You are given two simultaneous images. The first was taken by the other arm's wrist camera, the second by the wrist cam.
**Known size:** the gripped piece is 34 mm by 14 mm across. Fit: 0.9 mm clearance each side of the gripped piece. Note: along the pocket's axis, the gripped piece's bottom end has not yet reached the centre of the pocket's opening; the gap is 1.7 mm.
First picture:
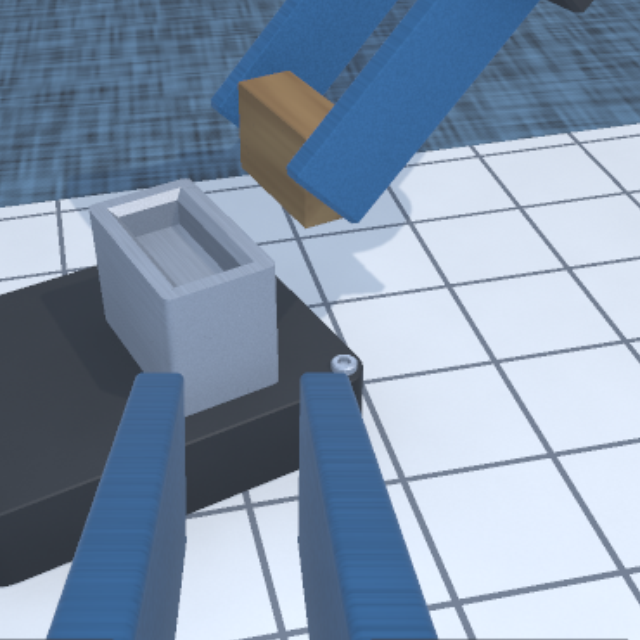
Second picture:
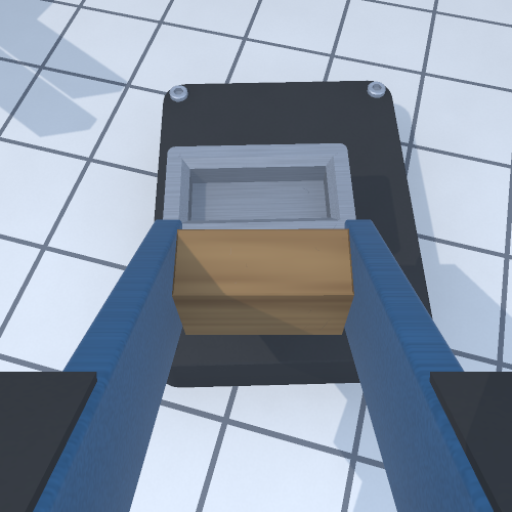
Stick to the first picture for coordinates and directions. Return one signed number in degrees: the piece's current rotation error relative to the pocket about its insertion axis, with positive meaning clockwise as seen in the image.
2
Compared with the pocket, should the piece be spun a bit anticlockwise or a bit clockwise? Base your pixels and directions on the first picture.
anticlockwise
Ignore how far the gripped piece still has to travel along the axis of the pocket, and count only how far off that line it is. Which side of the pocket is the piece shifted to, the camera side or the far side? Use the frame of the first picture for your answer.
The far side, 14.3 mm.
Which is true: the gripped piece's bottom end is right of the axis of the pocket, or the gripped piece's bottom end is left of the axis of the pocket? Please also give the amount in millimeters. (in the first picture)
Right, 29.1 mm
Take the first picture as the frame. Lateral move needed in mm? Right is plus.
-29.1 mm
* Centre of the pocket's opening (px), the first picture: (177, 234)
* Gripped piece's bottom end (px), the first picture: (297, 190)
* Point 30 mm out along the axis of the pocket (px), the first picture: (165, 115)
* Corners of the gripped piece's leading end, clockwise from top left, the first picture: (241, 167), (290, 155), (357, 214), (305, 229)
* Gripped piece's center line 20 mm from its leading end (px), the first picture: (297, 114)
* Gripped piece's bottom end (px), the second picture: (263, 305)
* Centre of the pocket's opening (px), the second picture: (258, 188)
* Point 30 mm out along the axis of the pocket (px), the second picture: (258, 111)
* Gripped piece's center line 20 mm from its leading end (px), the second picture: (263, 267)
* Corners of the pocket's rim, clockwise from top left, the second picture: (189, 164), (326, 161), (331, 213), (186, 216)
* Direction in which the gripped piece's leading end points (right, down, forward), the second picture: [0.01, 0.51, 0.86]
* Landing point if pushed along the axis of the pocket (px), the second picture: (263, 308)
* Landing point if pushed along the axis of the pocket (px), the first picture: (297, 196)
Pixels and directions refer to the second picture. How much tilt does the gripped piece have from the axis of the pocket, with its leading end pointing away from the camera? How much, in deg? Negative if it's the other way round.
+1
